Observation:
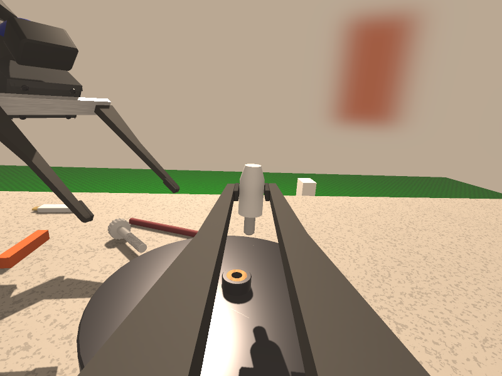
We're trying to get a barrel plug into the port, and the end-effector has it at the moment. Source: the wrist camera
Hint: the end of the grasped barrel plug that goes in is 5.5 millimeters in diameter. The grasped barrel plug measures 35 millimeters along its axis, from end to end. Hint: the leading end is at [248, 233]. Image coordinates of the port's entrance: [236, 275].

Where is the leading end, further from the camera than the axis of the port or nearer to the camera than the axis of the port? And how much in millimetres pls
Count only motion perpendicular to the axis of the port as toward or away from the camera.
0.9 mm further

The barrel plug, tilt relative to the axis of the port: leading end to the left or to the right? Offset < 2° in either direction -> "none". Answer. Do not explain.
none
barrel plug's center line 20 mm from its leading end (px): [251, 195]
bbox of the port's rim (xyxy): [231, 272, 242, 278]
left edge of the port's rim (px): [231, 274]
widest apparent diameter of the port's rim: 11 px
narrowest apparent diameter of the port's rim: 6 px
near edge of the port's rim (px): [236, 278]
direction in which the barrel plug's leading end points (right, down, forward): [-0.06, 0.96, 0.27]
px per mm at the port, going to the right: 1.9

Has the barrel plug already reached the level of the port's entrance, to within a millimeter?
no
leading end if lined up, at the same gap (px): [238, 233]
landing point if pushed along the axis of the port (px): [246, 274]
